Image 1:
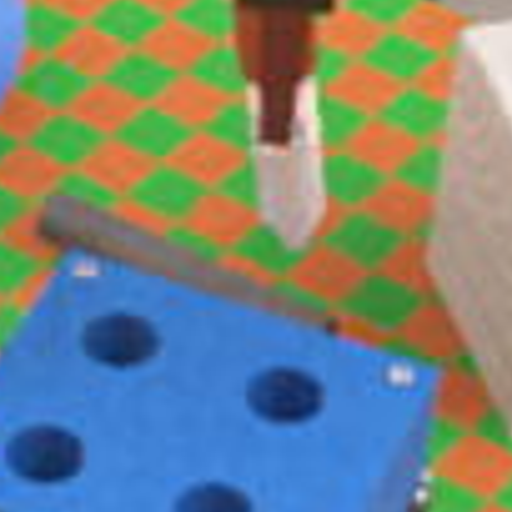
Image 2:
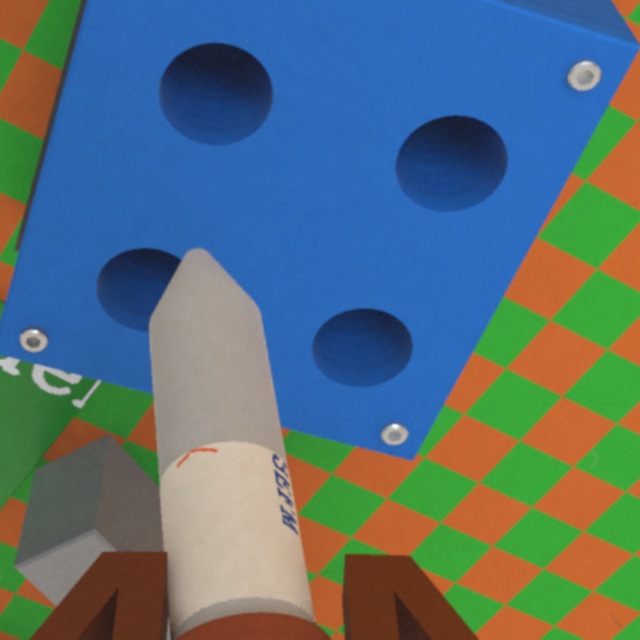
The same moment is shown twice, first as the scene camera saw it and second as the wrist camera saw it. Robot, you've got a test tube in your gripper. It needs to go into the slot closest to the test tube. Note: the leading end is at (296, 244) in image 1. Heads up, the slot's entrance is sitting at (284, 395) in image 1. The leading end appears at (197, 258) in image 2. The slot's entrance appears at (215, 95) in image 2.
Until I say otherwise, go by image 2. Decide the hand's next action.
Tilt the test tube's rear end 7.6 degrees to the left and 7.0 degrees nearer to the camera, pivoting on its leading end. Then guide it straight in.
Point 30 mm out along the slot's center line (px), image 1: (297, 275)
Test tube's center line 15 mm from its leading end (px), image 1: (290, 187)
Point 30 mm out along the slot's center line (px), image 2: (207, 218)
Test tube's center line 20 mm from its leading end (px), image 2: (214, 402)
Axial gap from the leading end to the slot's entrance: 37 mm
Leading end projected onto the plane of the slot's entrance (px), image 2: (209, 100)
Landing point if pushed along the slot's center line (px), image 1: (280, 391)
